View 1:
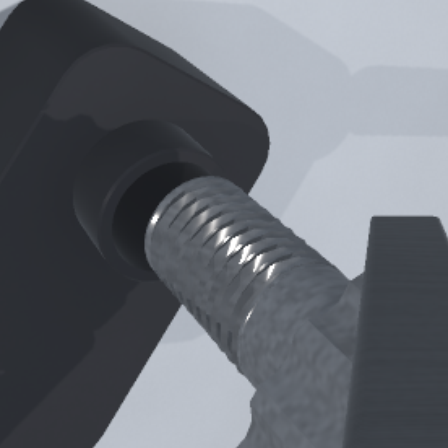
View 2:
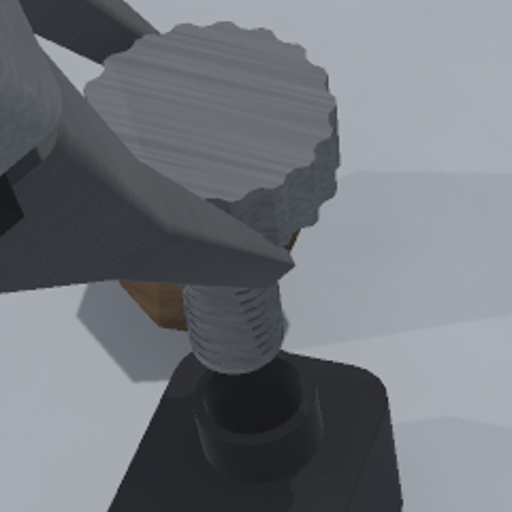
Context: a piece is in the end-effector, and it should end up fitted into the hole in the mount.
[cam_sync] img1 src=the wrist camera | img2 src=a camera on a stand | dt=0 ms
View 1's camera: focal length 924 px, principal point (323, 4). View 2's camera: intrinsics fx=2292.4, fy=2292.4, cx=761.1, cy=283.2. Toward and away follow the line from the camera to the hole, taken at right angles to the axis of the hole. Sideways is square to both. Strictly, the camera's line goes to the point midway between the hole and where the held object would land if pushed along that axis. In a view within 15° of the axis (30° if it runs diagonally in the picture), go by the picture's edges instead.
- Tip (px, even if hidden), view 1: (196, 228)
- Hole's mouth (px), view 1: (168, 217)
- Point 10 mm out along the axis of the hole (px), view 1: (196, 248)
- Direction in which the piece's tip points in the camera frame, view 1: [-0.56, -0.26, 0.79]
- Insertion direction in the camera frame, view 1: [-0.52, -0.25, 0.82]
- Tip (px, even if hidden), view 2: (237, 339)
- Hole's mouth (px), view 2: (254, 393)
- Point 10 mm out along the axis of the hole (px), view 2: (246, 358)
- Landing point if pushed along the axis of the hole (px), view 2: (245, 378)
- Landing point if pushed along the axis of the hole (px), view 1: (165, 194)
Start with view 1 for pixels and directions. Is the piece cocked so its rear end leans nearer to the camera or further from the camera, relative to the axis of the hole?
Further
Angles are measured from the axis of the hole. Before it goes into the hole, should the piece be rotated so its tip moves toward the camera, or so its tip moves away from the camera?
It should be rotated so its tip moves away from the camera.
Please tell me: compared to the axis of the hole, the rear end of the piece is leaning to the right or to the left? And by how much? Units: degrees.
2° right
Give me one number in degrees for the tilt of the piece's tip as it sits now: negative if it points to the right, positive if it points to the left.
+2°
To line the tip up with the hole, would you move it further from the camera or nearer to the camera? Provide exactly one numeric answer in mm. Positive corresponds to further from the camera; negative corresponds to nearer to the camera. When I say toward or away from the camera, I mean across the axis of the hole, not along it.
3
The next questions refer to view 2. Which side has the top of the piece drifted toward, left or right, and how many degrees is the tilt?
Right, 3°
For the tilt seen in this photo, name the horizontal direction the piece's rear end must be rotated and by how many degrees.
Left, 3°
